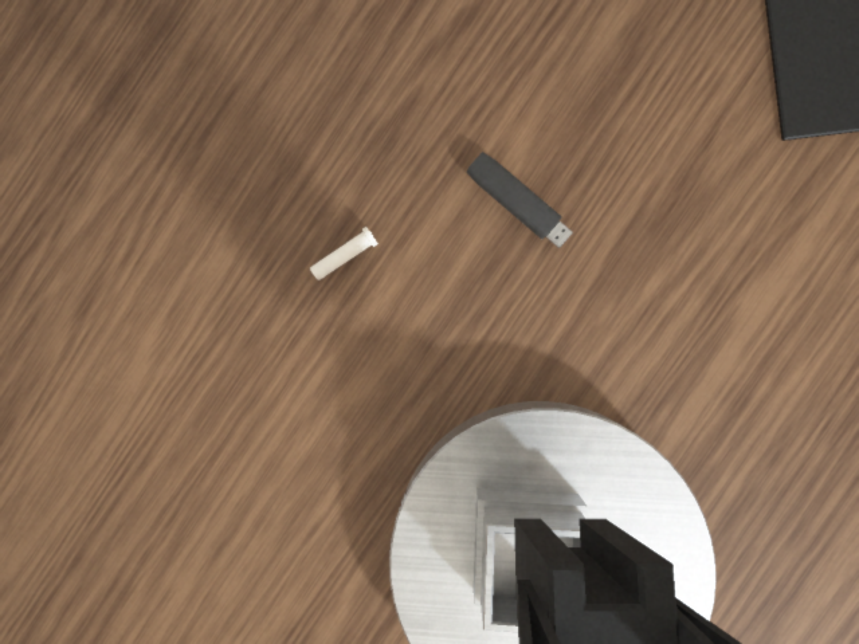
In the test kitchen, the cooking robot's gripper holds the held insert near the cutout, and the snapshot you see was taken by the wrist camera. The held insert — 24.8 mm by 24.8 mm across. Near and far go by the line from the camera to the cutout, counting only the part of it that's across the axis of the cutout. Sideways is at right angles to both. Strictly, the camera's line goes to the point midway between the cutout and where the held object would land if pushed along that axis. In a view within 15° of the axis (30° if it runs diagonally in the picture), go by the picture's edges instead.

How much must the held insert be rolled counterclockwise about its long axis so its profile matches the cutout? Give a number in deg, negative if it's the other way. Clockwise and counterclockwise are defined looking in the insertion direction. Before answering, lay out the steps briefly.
Across its leading end, its midline runs from [518, 566] to [604, 566]
Matched to the cutout, that would run from [518, 564] to [604, 568]
So it's rolled about 2° counterclockwise
Answer: -2
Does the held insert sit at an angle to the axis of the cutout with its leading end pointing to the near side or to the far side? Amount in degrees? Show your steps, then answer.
Leading end at [561, 566]
30 mm back along its center line: [602, 618]
If it were straight, that would be at [593, 641]
The difference has a component of 17.1 px to the near side
At about 5.04 px/mm, that's 17.1 / 5.04 = 3.4 mm
Its back end leans asin(3.4 / 30) = 7° that way, so its leading end points to the far side
Answer: 7° to the far side
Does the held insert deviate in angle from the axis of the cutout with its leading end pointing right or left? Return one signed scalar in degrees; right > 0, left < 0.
-6
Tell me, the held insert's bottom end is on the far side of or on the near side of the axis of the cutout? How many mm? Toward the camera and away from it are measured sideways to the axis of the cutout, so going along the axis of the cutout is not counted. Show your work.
Leading end at [561, 566], cutout at [538, 581]
Gap along the axis ≈ 14.8 mm
Pushed straight in, it lands at [550, 541]
Its miss has a component of 33.7 px to the near side
Scale that way ≈ 3.41 px/mm
Offset = 33.7 / 3.41 = 9.9 mm
Answer: 9.9 mm to the near side
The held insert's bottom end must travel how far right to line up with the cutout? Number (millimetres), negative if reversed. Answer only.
-7.5
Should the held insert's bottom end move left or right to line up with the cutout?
left
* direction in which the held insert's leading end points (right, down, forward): [-0.01, 0.16, 0.99]
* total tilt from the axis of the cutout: 9°
